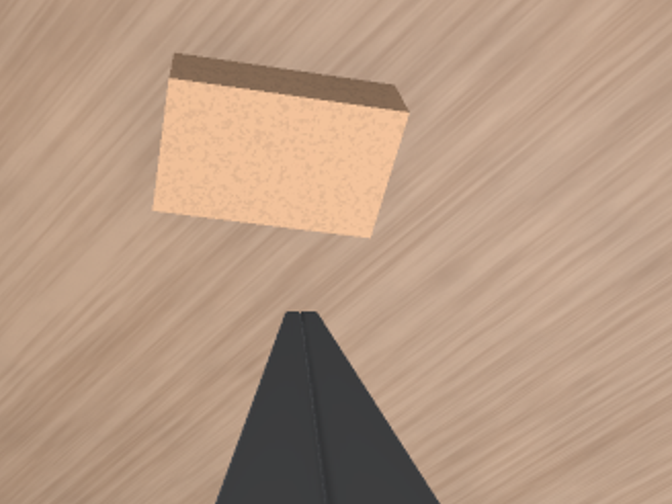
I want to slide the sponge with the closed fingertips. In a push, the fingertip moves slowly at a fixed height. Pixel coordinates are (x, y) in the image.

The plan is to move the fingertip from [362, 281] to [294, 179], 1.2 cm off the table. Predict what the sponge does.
It slides, and turns counterclockwise by about 10° (seen from above).
